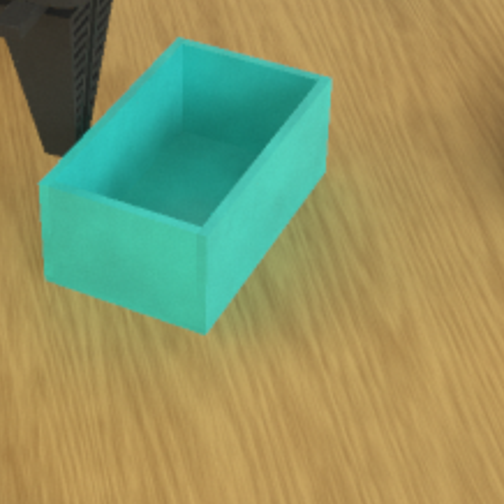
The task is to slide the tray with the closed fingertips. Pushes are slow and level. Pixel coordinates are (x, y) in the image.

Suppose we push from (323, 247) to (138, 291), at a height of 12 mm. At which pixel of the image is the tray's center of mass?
(190, 187)

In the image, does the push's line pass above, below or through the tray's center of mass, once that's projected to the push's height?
Below it

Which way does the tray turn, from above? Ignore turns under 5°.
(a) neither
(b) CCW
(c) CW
c
